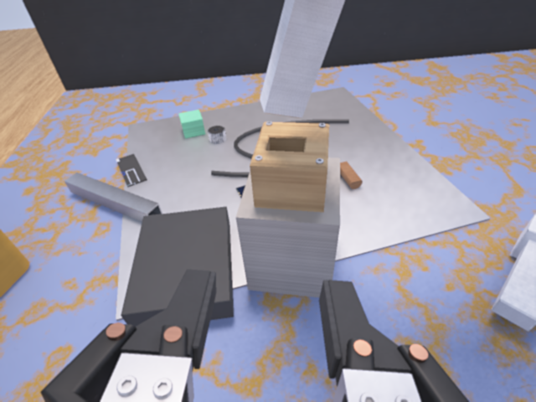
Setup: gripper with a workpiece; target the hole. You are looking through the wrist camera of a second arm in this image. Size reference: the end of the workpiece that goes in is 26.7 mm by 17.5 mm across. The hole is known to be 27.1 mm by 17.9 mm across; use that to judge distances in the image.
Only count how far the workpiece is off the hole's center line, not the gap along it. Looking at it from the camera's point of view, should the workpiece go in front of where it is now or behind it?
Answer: front
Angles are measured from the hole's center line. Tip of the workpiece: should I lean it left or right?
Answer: Right.
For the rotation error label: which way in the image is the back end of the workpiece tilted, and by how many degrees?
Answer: Right, 17°
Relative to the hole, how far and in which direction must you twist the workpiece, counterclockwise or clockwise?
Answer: Twist it 19° clockwise.
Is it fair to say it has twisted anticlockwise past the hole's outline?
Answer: Yes
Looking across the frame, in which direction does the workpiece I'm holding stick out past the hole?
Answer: To the left.
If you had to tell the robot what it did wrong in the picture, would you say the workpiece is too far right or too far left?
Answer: I'd say it's too far left.
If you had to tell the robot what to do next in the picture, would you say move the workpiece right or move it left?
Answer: I'd say move it right.
